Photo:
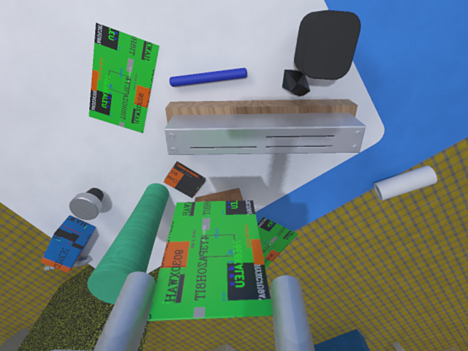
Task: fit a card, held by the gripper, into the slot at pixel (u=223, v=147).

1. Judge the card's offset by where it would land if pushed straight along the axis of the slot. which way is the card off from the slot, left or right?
left
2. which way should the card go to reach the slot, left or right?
right
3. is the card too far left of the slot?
yes
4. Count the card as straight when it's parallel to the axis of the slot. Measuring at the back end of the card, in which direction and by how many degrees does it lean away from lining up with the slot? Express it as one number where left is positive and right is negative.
-2°
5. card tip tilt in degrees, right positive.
-2
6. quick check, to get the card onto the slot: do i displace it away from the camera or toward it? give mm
toward the camera, 22.1 mm
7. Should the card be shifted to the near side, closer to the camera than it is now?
Yes
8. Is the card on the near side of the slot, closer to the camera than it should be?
No
